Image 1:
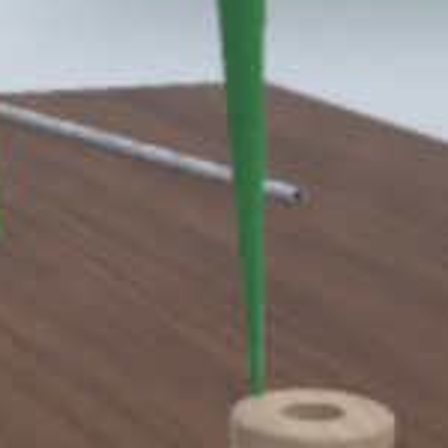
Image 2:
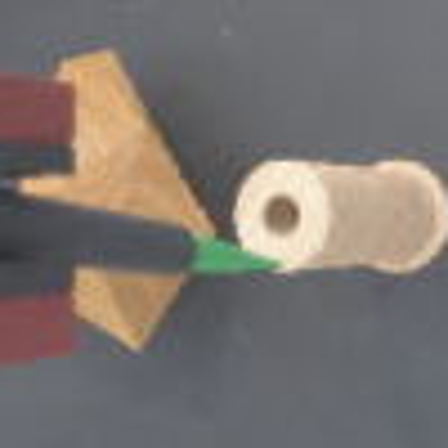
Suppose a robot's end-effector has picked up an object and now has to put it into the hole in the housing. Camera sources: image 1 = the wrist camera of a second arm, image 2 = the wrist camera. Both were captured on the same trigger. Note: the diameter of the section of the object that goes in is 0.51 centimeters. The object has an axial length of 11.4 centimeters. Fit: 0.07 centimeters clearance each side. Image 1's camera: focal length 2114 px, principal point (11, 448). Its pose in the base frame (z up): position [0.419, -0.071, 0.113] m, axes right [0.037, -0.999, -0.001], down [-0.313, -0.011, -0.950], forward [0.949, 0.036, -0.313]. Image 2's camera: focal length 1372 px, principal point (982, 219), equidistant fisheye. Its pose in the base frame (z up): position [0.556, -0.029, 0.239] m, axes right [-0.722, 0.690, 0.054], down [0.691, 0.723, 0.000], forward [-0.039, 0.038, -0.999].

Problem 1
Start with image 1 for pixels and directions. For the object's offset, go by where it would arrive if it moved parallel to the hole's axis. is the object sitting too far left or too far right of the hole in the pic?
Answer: too far left
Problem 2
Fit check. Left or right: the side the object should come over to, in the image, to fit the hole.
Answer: Right
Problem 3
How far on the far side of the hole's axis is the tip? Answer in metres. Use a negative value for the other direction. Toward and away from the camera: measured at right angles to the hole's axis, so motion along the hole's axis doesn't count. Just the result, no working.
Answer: +0.004
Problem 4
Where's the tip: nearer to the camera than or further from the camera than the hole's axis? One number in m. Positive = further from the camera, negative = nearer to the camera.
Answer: +0.004
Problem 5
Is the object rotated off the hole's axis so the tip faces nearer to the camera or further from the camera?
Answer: Further
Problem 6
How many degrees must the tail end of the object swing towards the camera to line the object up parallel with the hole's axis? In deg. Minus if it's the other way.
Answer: -11
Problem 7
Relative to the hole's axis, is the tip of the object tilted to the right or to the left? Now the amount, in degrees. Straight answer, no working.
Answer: Right, 4°
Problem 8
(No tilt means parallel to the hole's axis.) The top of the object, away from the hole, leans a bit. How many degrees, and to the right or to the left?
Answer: 4° to the left
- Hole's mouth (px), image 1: (312, 412)
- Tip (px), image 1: (256, 394)
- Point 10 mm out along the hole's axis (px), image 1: (316, 315)
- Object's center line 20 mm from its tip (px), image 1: (249, 214)
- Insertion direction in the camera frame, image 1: [0.00, 0.95, 0.31]
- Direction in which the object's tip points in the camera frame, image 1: [0.09, 0.87, 0.48]
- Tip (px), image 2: (280, 264)
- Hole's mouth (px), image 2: (281, 215)
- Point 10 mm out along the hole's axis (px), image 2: (251, 215)
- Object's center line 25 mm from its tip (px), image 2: (232, 258)
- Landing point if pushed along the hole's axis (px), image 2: (281, 264)
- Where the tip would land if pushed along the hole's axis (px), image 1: (256, 397)
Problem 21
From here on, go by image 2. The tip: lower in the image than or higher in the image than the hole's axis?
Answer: Lower
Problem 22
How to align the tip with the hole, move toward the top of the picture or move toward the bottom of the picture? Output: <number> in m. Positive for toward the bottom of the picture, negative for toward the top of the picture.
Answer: -0.007
